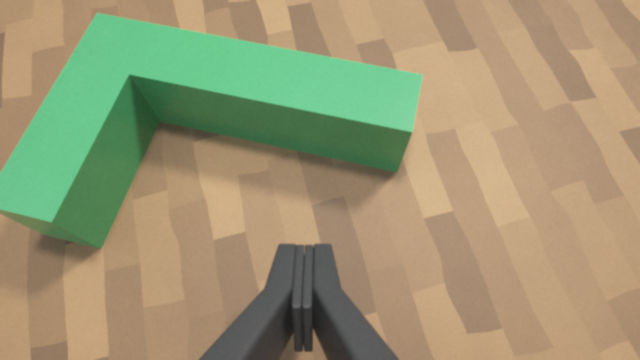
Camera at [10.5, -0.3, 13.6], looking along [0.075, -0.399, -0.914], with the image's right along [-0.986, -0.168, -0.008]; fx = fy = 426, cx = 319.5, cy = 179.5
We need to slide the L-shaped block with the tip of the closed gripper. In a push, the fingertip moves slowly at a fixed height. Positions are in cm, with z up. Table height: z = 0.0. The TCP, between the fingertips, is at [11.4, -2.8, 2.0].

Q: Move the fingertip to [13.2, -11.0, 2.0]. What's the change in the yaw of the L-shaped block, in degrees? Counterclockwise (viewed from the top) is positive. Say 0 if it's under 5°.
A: 35
